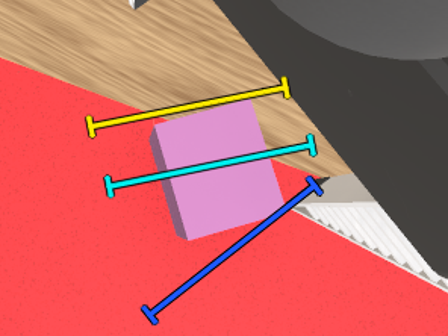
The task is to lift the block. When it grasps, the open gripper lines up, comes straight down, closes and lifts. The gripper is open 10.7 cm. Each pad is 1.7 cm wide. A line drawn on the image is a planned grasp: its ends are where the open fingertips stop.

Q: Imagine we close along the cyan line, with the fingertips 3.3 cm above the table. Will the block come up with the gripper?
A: Yes.
